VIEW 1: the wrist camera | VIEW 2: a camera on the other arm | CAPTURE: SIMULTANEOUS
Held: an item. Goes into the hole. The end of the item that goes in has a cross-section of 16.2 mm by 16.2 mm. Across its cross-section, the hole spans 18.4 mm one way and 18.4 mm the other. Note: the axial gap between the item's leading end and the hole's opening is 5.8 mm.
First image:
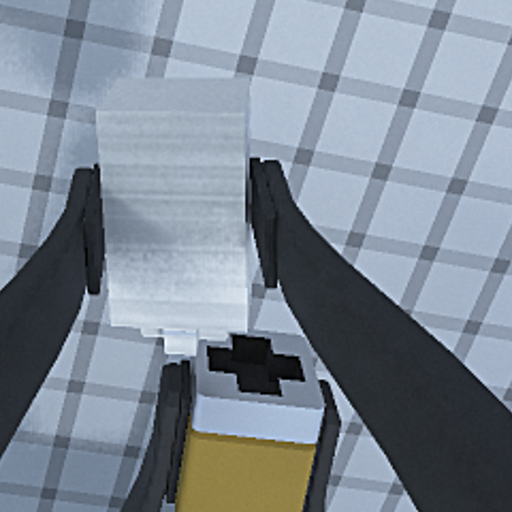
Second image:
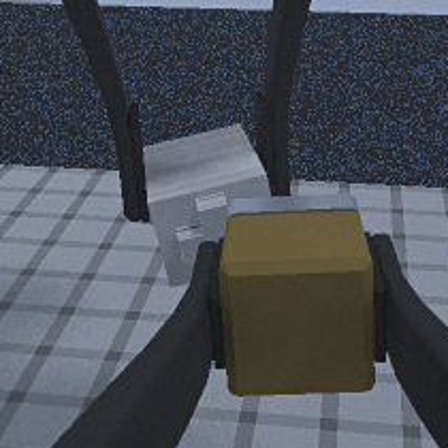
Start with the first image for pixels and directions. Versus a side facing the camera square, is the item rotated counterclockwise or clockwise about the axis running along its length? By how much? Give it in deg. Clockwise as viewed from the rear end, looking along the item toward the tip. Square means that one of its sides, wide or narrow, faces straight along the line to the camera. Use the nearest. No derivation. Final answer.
clockwise, 8°

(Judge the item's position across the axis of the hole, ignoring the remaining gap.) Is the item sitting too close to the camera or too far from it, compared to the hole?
Too close

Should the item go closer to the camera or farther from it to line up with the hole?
Farther

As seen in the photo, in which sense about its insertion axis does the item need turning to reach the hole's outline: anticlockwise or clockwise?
anticlockwise

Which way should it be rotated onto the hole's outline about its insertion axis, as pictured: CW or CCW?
CCW

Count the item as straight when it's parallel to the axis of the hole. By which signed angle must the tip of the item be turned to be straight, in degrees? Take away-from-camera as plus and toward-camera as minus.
-2°

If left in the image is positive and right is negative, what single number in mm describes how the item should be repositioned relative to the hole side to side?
-14 mm

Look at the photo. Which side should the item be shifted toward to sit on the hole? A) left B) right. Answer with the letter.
B

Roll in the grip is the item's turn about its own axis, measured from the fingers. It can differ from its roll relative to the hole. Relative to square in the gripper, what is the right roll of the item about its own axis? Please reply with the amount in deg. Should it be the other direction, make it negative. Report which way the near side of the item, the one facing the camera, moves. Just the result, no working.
-8

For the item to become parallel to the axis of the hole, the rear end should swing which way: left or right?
right

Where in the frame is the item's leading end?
(186, 330)

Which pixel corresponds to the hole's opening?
(255, 363)

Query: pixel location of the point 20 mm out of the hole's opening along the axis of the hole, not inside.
(272, 270)

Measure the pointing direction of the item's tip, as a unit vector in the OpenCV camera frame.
[0.04, 0.96, 0.29]

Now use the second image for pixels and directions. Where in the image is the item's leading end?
(221, 243)

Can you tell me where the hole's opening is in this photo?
(294, 254)

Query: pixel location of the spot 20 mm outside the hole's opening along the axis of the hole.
(292, 216)

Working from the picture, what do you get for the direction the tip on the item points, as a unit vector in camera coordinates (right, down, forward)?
[0.14, 0.30, -0.94]

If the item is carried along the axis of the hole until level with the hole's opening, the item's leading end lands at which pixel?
(219, 255)

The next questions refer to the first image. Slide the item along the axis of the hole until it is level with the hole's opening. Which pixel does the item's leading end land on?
(182, 356)

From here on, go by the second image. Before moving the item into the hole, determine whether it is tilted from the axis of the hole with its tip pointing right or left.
right
